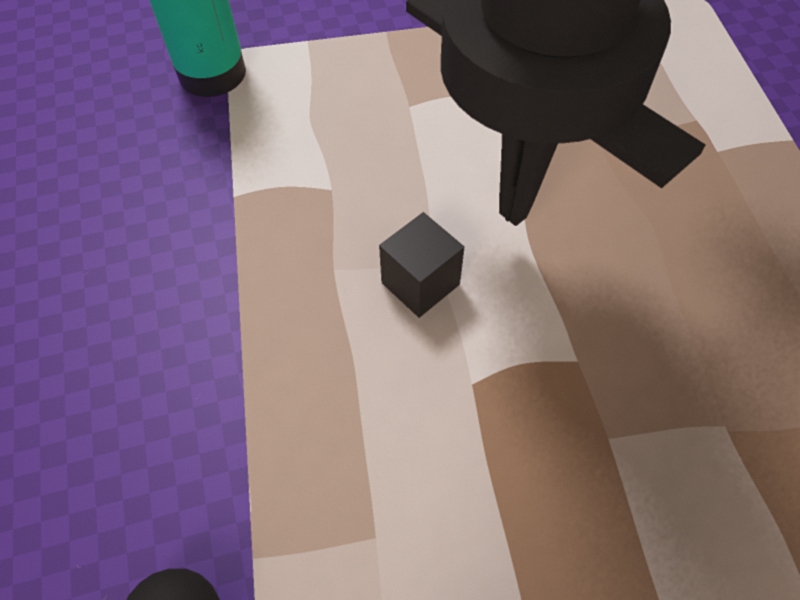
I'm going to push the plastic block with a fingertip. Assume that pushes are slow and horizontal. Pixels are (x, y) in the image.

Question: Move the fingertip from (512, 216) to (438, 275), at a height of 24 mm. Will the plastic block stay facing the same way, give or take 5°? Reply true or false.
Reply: false
